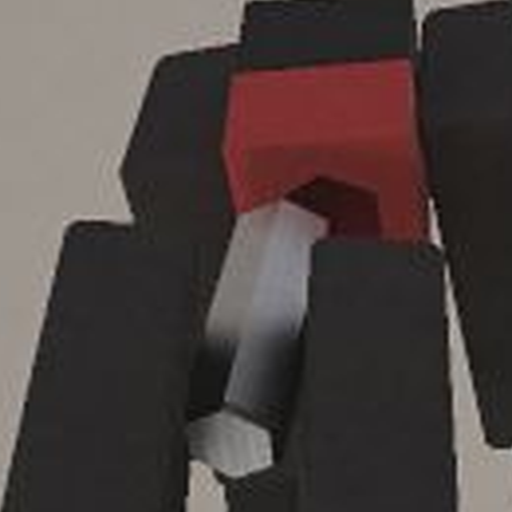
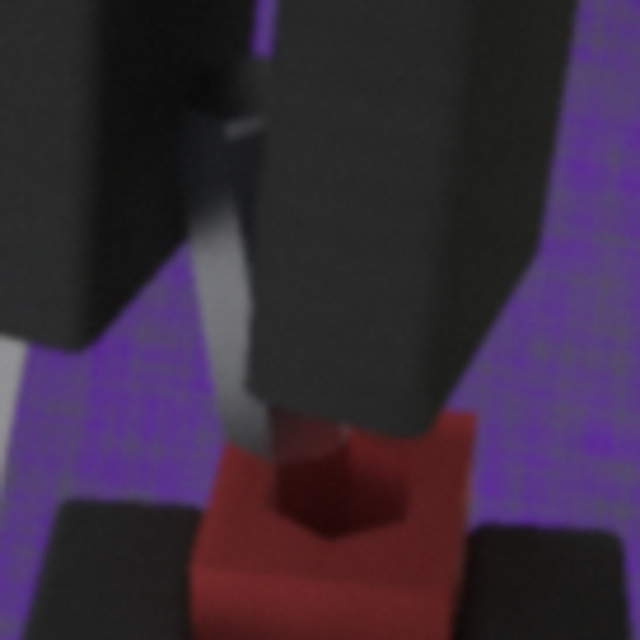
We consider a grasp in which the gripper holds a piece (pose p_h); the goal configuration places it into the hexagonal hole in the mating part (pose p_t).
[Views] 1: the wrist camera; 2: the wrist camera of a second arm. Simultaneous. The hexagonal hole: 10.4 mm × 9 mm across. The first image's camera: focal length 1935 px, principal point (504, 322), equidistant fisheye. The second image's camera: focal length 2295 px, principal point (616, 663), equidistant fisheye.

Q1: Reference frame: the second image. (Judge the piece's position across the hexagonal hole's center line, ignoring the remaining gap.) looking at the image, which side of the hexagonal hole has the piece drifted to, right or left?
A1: left
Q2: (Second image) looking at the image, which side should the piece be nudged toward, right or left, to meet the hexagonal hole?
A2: right
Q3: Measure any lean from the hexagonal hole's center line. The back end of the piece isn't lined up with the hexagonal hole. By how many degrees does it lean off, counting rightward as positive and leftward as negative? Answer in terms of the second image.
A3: -7°
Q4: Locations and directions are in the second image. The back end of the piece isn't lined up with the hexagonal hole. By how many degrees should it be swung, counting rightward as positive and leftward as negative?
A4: +7°
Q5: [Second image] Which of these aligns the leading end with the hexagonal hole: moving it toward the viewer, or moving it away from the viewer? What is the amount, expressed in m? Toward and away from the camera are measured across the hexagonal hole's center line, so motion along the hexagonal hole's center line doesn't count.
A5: Toward, 0.0019 m
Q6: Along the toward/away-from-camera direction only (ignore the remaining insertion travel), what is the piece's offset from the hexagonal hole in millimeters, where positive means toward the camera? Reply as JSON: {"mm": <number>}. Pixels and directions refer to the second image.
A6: {"mm": -1.9}
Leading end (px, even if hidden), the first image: (287, 233)
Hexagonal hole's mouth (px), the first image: (328, 220)
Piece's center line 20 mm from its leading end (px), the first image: (240, 401)
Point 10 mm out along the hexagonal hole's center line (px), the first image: (323, 297)
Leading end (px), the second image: (292, 427)
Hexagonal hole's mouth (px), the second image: (339, 486)
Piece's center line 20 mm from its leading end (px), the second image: (253, 157)
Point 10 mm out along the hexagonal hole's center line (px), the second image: (343, 361)
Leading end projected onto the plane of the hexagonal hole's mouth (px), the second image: (291, 465)
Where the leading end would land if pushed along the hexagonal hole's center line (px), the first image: (289, 210)
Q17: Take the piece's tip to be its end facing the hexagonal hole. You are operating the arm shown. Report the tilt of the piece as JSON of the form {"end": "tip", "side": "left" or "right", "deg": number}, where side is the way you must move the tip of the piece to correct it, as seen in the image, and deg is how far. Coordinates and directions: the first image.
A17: {"end": "tip", "side": "left", "deg": 7}
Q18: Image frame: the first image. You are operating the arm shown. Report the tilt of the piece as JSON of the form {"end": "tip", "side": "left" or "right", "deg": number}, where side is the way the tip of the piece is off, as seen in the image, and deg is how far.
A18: {"end": "tip", "side": "right", "deg": 7}
